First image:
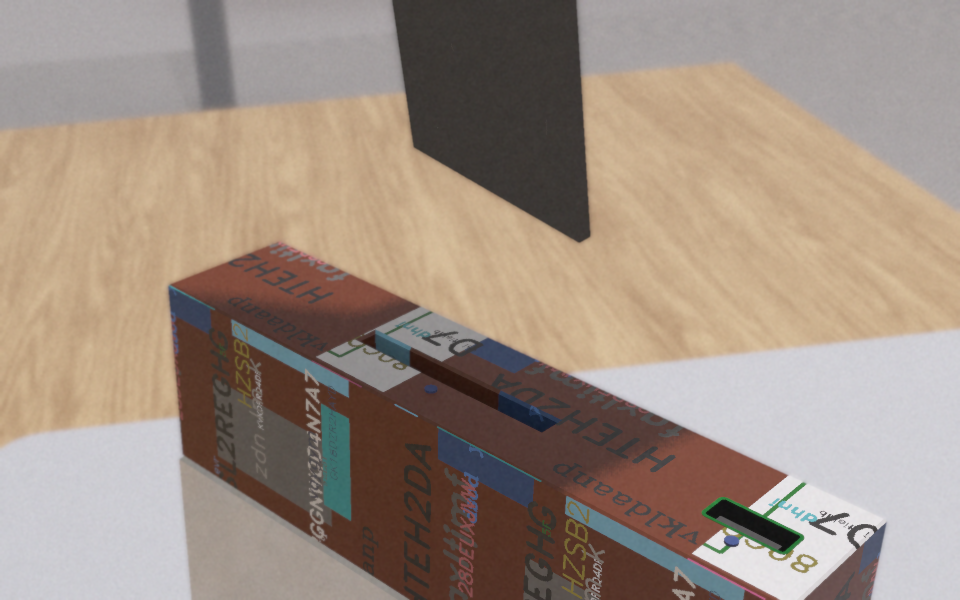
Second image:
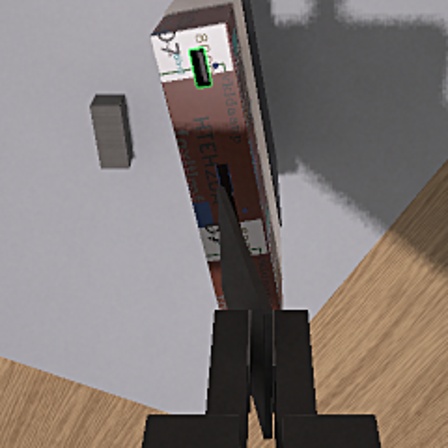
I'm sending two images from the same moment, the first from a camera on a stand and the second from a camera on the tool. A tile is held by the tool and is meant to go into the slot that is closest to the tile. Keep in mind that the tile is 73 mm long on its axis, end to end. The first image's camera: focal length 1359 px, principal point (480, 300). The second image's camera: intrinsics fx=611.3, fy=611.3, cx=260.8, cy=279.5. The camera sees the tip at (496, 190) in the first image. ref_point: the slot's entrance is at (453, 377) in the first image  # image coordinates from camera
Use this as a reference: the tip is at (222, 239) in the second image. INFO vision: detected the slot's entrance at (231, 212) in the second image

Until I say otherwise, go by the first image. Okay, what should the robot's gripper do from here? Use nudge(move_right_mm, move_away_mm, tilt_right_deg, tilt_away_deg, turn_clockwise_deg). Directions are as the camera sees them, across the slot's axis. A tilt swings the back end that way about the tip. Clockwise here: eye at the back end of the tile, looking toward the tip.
nudge(-5.6, 4.7, 7, 9, -10)
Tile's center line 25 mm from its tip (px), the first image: (479, 30)
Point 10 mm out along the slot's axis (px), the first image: (455, 322)
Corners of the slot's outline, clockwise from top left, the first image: (358, 339), (375, 331), (557, 420), (541, 430)
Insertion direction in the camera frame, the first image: [-0.03, 0.89, 0.46]
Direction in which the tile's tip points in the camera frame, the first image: [0.10, 0.80, 0.60]
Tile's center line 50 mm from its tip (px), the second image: (250, 324)
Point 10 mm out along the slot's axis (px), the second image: (230, 224)
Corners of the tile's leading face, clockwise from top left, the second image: (217, 186), (223, 186), (227, 287), (221, 288)
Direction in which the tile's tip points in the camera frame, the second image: [-0.20, -0.50, 0.84]
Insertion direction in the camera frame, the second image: [0.00, -0.55, 0.84]
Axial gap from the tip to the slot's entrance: 34.1 mm
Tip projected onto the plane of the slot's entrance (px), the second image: (227, 195)
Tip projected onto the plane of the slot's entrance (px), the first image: (489, 394)
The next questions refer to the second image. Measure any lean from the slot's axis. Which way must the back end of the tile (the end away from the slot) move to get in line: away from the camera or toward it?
Away from the camera
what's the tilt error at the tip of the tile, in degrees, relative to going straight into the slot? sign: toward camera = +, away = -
-4.0°
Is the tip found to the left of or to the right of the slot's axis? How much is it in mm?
Left, 2.2 mm
